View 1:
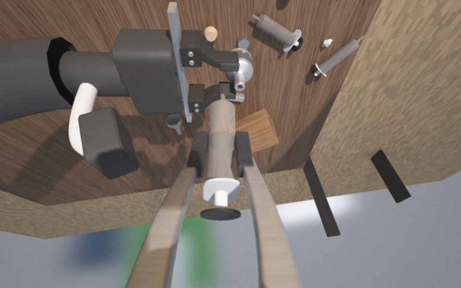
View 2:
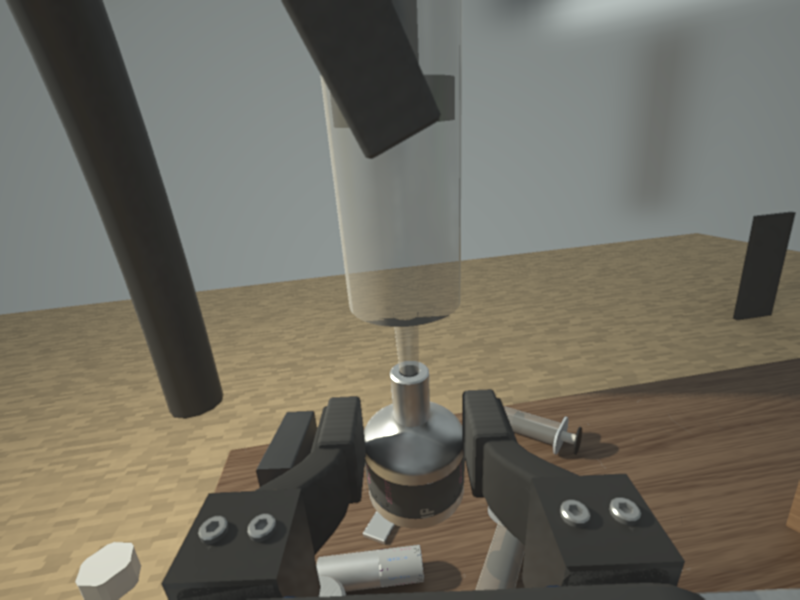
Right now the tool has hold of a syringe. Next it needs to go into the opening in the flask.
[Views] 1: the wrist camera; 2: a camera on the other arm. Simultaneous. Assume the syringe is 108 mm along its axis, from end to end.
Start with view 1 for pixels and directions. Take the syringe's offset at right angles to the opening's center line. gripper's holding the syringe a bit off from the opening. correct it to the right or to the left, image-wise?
to the right
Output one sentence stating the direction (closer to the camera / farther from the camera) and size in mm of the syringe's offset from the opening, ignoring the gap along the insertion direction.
The syringe is 1.3 mm closer to the camera.
